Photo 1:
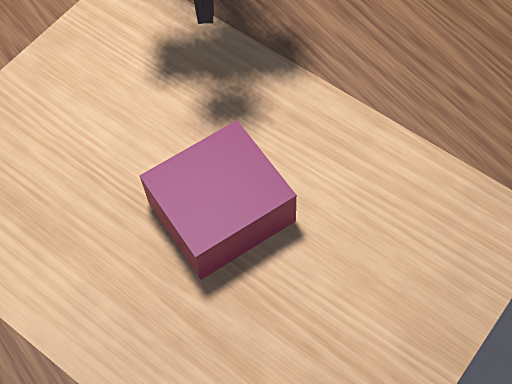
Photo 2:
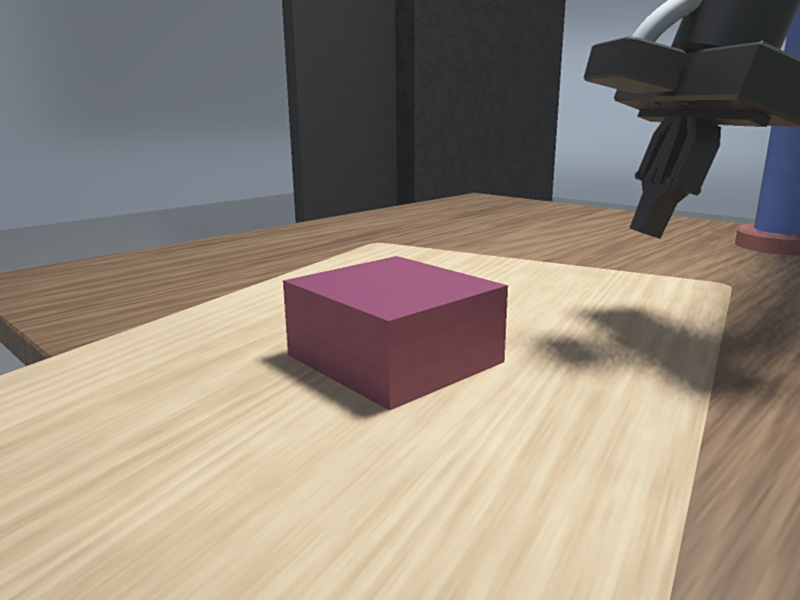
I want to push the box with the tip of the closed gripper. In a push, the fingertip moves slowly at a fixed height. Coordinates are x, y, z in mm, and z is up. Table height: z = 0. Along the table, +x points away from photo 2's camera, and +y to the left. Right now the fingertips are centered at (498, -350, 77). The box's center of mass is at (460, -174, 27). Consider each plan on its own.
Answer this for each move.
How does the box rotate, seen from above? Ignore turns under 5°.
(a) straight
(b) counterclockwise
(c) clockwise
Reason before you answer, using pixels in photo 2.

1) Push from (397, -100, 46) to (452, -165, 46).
Center of mass: (393, 321)
Path: (258, 327) to (378, 296)
Looking along the push, its line passes 1 mm left of the center of mass.
That leaves almost no lever to turn it.
Answer: a

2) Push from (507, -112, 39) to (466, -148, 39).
Center of mass: (393, 321)
Path: (308, 284) to (354, 301)
Looking along the push, its line passes 16 mm right of the center of mass.
Pushing on the right turns it counterclockwise.
Answer: b

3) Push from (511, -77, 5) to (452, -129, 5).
Center of mass: (393, 321)
Path: (266, 327) to (325, 357)
Looking along the push, its line passes 39 mm right of the center of mass.
Pushing on the right turns it counterclockwise.
Answer: b

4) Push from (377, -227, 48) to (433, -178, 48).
Center of mass: (393, 321)
Path: (492, 334) to (399, 302)
Looking along the push, its line passes 15 mm left of the center of mass.
Pushing on the left turns it clockwise.
Answer: c

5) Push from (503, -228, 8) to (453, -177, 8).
Center of mass: (393, 321)
Path: (467, 325) to (398, 351)
Looking along the push, its line passes 7 mm left of the center of mass.
Pushing on the left turns it clockwise.
Answer: c

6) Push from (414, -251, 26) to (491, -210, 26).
Center of mass: (393, 321)
Path: (522, 347) to (444, 306)
Looking along the push, its line passes 46 mm right of the center of mass.
Pushing on the right turns it counterclockwise.
Answer: b
